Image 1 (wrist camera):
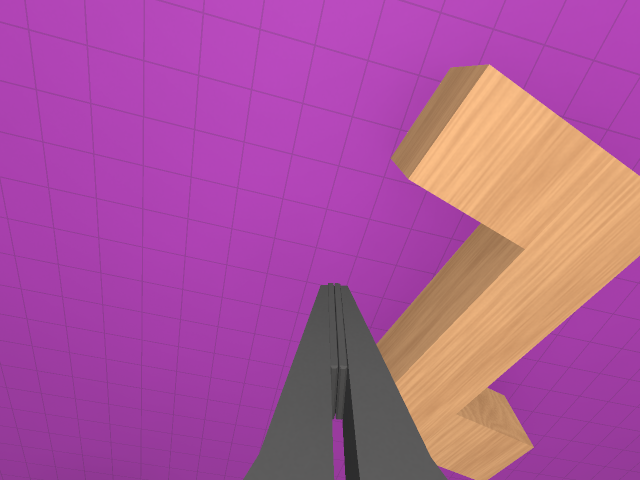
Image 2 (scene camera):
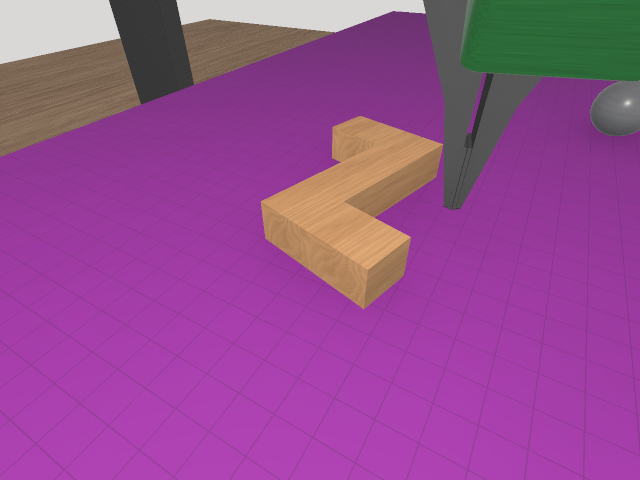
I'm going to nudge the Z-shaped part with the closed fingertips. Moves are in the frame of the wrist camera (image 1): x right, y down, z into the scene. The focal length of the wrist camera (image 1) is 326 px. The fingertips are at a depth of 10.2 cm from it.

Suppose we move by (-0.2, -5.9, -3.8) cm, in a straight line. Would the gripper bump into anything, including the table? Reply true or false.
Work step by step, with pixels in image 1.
Path of the gripper's tip: (332, 305) to (330, 43)
Height above the table: 1.8 cm to 2.5 cm
Nothing is in the way.
Answer: false
